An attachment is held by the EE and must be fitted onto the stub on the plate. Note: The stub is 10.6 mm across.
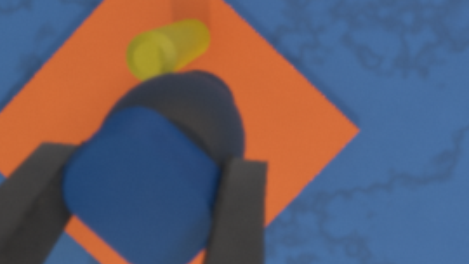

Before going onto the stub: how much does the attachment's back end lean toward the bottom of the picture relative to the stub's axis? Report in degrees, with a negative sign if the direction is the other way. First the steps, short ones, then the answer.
Leading end at (197, 107)
50 mm back along its center line: (153, 179)
If it were straight, that would be at (153, 156)
The difference has a component of 23.0 px toward the bottom of the picture
At about 6.77 px/mm, that's 23.0 / 6.77 = 3.4 mm
Its back end leans asin(3.4 / 50) = 4° that way, so its leading end points toward the top of the picture
Answer: 4
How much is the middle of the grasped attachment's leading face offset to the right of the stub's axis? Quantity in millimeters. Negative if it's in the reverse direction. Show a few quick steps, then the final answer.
Leading end at (197, 107), stub at (149, 57)
Gap along the axis ≈ 3.2 mm
Pushed straight on, it lands at (199, 105)
Its miss has a component of 49.5 px to the right
Scale that way ≈ 4.89 px/mm
Offset = 49.5 / 4.89 = 10.1 mm
Answer: 10.1
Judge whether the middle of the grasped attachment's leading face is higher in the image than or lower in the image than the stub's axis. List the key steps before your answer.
Leading end at (197, 107), stub at (149, 57)
Gap along the axis ≈ 3.2 mm
Pushed straight on, it lands at (199, 105)
Its miss has a component of 47.2 px toward the bottom of the picture
Scale that way ≈ 4.87 px/mm
Offset = 47.2 / 4.87 = 9.7 mm
Answer: Lower
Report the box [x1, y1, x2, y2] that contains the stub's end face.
[133, 41, 165, 73]
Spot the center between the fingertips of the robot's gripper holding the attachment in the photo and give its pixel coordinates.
(156, 174)
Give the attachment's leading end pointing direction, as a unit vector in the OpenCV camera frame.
[0.01, -0.19, 0.98]
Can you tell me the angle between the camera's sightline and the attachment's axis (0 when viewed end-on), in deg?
14
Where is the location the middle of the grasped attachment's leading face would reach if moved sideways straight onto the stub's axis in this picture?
(146, 59)
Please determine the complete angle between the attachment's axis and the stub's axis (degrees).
4
